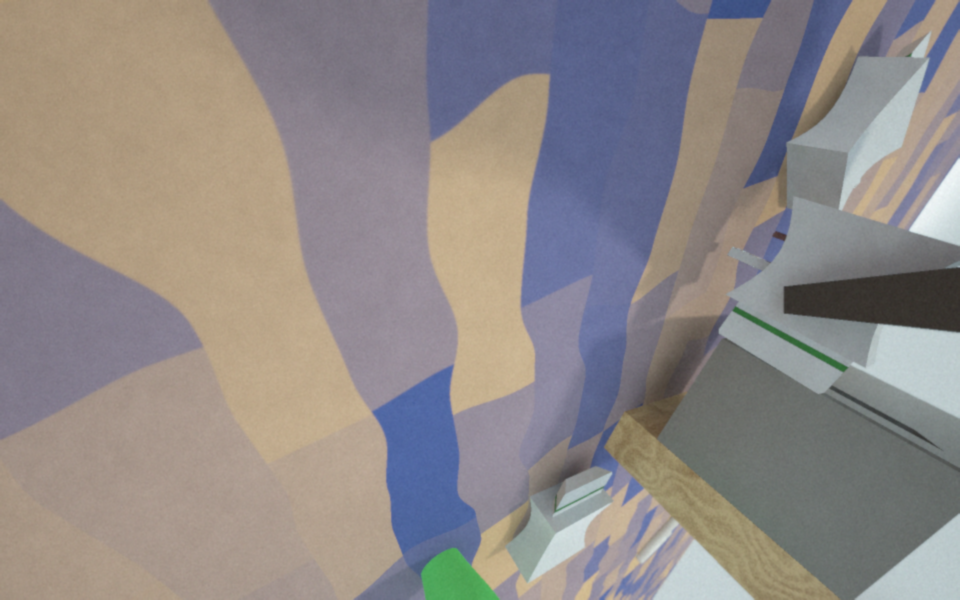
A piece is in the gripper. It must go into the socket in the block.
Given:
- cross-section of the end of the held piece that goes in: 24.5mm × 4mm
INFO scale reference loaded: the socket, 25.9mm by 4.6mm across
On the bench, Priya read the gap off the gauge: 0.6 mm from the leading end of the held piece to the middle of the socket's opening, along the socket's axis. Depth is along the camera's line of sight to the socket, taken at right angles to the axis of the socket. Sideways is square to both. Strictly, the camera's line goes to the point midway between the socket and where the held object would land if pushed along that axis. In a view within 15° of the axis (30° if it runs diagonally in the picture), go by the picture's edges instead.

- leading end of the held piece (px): [766, 360]
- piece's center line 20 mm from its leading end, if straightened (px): [818, 289]
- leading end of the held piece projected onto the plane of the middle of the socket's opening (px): [765, 362]
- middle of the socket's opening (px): [866, 406]
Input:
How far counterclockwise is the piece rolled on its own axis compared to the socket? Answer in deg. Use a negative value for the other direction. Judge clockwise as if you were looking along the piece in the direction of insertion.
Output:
0
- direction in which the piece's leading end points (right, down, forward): [-0.33, 0.85, 0.41]
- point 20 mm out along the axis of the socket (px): [932, 333]
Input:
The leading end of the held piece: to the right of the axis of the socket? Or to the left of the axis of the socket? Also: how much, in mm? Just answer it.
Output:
19.5 mm left
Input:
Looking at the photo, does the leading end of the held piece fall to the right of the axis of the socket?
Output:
no
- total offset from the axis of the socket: 21.3 mm
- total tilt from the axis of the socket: 3°
